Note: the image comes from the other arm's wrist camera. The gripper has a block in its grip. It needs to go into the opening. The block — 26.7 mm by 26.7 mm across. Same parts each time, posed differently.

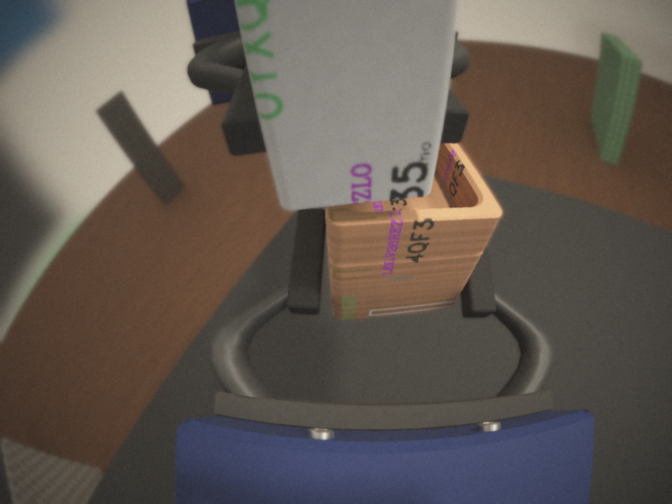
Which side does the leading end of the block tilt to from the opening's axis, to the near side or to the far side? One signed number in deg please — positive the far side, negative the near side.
2.0
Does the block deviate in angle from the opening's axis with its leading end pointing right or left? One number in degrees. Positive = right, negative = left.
2.1
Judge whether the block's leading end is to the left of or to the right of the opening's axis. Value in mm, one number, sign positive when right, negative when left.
-11.7
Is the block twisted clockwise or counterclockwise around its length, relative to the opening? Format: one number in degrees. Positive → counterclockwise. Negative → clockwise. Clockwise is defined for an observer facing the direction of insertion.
1.0
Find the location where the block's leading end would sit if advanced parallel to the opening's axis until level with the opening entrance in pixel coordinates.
(348, 181)
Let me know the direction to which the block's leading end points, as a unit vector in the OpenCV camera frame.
[0.05, 0.62, 0.78]

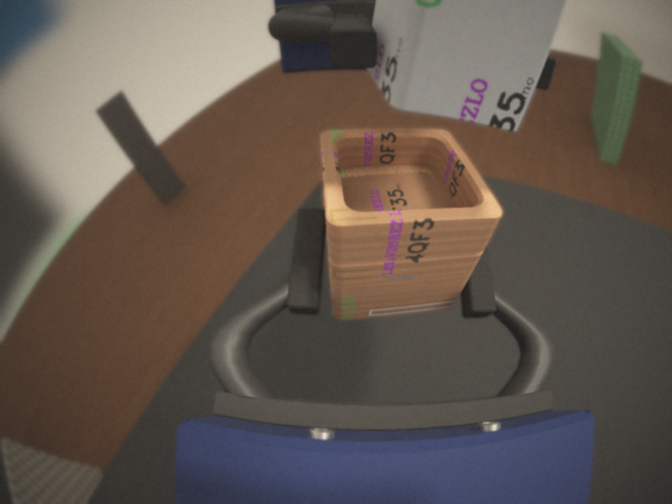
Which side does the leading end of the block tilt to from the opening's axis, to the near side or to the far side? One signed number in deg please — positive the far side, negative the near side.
-2.3
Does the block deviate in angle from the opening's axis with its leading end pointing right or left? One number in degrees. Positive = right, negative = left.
-6.7
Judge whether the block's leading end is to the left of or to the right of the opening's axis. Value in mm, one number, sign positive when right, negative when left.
5.0
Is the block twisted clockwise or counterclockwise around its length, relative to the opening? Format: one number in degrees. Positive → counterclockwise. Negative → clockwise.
1.2
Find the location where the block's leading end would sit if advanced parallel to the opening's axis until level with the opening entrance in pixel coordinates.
(424, 162)
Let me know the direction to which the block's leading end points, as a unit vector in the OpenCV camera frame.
[-0.11, 0.64, 0.76]

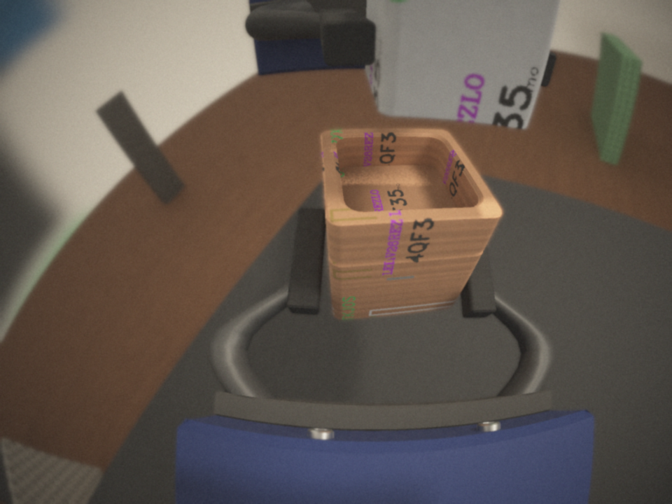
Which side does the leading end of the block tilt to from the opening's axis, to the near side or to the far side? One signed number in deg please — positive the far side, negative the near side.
0.0
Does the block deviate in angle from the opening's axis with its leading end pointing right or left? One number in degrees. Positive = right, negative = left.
0.0
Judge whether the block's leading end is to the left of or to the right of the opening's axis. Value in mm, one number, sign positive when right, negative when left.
5.2
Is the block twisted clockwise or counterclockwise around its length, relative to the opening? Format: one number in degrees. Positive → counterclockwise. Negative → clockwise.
-3.8
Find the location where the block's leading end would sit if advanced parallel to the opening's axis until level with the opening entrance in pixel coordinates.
(424, 172)
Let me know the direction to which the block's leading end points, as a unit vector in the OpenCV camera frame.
[0.01, 0.64, 0.77]

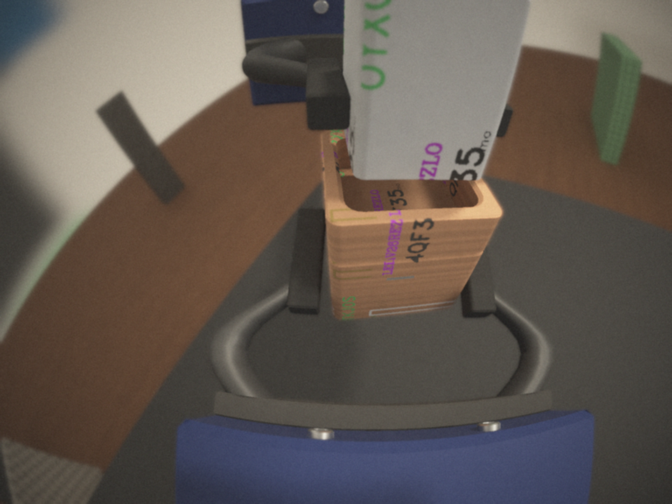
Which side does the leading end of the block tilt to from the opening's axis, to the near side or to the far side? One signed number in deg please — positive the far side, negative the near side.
-0.7
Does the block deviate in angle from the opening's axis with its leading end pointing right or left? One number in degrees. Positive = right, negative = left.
-1.4
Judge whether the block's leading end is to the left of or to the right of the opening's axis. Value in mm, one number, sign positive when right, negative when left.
0.2
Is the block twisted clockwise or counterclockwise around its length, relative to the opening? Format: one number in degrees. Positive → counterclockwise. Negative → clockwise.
0.0
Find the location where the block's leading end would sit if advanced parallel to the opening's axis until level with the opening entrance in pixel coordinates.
(403, 165)
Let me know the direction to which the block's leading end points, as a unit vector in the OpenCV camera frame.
[-0.01, 0.65, 0.76]

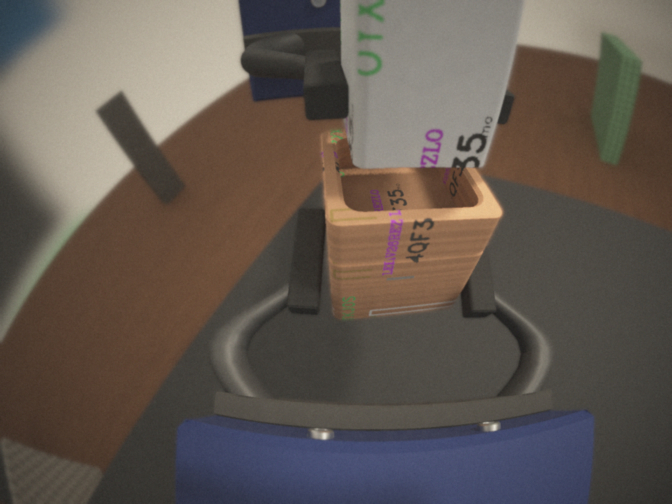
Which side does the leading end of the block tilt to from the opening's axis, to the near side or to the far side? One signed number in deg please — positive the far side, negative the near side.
0.0
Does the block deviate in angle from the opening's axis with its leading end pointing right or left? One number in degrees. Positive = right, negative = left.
0.0
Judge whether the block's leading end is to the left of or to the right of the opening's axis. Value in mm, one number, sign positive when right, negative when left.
0.0
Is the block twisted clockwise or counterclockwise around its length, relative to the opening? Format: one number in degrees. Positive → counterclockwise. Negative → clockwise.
0.0
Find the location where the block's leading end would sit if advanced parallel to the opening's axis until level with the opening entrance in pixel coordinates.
(403, 163)
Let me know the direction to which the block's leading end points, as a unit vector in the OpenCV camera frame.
[0.01, 0.64, 0.77]

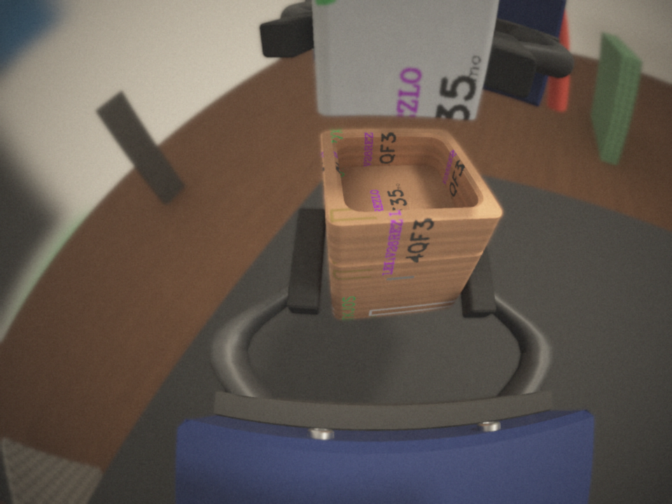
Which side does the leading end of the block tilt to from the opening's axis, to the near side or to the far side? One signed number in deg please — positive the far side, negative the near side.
0.0
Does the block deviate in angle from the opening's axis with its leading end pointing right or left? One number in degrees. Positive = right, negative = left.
0.0
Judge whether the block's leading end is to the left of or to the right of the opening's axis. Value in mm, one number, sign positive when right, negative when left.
-4.8
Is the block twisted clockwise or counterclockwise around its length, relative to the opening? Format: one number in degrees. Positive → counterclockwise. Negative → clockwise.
-2.1
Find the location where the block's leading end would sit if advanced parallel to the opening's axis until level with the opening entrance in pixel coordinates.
(381, 167)
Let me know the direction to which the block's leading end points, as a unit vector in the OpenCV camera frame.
[0.01, 0.64, 0.77]

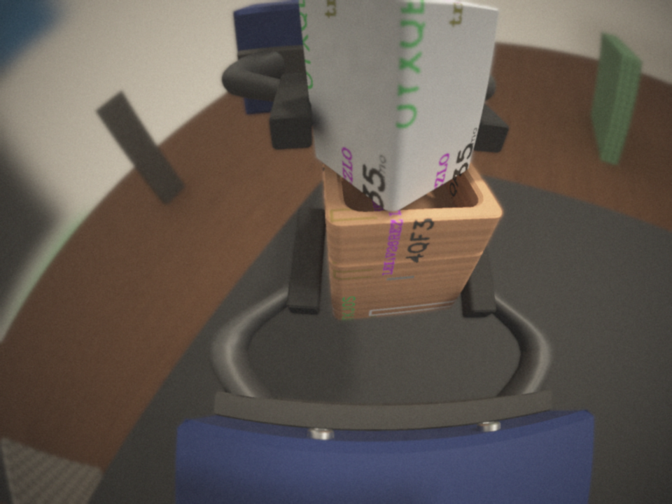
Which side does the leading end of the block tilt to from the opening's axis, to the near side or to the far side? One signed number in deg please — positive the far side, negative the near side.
0.7
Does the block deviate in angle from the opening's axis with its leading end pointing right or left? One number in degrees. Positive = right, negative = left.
2.0
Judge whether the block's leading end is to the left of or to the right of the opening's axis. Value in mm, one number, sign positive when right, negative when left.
-2.5
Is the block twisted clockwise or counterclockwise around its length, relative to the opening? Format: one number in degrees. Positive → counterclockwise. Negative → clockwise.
31.8
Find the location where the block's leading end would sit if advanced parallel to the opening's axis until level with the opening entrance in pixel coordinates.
(392, 164)
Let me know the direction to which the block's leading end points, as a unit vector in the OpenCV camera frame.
[0.05, 0.64, 0.77]
